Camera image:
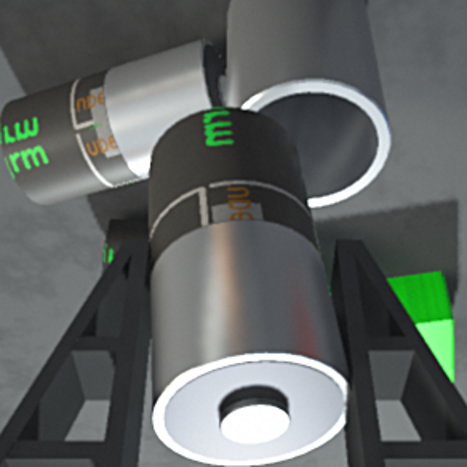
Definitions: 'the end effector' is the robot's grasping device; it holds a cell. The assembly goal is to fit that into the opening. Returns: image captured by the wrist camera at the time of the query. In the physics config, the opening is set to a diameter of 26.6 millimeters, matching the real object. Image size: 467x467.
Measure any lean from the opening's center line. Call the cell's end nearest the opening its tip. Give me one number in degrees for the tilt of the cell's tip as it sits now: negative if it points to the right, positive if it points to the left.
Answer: +6°

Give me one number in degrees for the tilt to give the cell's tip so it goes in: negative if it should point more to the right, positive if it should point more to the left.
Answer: -6°

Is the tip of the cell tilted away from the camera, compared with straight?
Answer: Yes

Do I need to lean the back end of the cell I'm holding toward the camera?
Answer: No.

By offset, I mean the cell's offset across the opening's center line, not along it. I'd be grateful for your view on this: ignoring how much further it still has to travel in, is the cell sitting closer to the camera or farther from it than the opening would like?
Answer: closer

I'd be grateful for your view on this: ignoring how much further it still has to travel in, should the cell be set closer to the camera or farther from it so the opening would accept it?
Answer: farther

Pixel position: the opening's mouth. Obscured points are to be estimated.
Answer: (307, 149)

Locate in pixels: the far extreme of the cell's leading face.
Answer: (229, 223)

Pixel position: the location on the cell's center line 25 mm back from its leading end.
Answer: (236, 274)

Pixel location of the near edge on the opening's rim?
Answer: (308, 91)

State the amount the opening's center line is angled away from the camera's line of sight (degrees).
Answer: 41

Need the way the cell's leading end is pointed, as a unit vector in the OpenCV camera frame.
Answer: [-0.09, -0.73, 0.67]

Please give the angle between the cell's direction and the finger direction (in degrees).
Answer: 5

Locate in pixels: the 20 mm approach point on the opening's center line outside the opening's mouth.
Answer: (314, 227)

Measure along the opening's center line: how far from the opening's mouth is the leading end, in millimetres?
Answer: 11 mm

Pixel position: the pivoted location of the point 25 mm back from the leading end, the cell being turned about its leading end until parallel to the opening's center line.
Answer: (221, 280)

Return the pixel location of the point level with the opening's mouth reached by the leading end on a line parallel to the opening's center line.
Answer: (224, 126)

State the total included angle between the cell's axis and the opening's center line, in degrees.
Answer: 6
